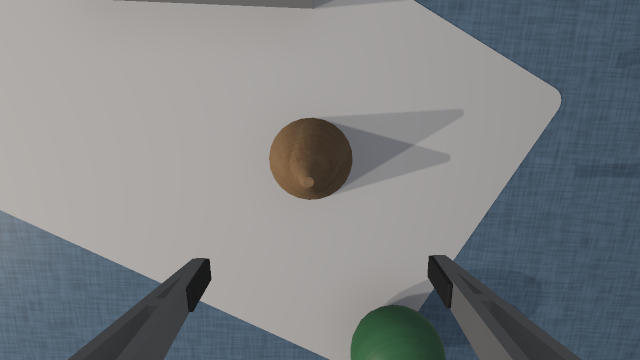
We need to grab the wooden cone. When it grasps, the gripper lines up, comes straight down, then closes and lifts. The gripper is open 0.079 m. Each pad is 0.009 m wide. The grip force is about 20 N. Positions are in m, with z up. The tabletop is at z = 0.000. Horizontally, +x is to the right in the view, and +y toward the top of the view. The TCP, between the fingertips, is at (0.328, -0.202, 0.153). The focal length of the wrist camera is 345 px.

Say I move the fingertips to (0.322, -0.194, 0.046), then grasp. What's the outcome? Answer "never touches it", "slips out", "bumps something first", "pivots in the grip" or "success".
success

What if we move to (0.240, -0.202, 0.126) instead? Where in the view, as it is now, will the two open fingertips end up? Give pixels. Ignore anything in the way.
(28, 239) and (209, 236)

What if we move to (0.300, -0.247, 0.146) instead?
(156, 359) and (347, 356)

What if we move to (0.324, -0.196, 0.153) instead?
(199, 253) and (418, 250)

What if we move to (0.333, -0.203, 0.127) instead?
(240, 241) and (421, 238)
